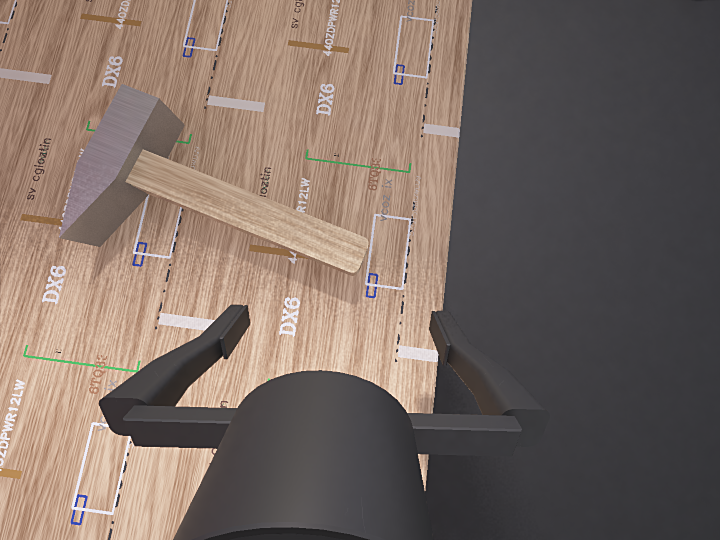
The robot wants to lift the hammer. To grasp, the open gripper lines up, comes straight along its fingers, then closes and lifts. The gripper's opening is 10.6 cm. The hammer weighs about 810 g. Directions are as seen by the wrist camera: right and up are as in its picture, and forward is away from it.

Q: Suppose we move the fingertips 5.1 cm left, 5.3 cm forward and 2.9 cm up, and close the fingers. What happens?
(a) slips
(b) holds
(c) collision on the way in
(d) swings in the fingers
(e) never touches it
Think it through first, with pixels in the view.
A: Open fingertips: (211, 266) and (347, 270)
Their height above the table: 0.9 cm
Way in: a finger hits the hammer at (351, 272).
Answer: c
